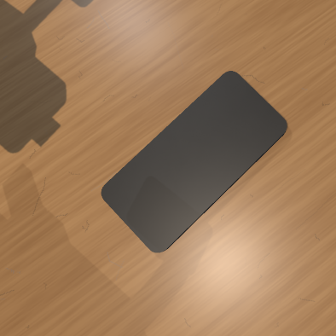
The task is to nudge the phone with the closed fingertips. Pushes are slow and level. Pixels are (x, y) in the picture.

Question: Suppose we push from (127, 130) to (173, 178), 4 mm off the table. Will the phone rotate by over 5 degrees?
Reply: Yes
